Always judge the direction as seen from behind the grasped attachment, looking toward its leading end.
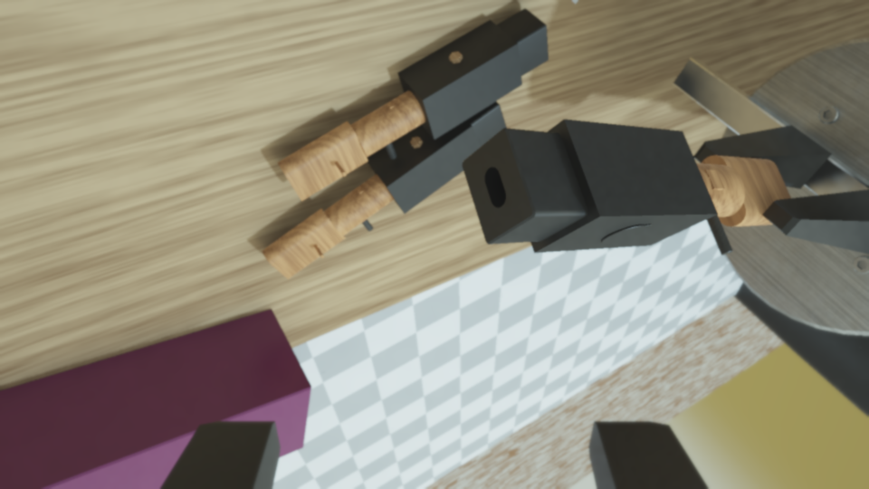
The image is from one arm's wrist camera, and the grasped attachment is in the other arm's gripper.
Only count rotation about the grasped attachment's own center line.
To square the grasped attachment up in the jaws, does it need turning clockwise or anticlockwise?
clockwise
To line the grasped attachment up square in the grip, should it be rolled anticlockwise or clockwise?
clockwise
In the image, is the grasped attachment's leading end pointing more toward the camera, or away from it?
toward
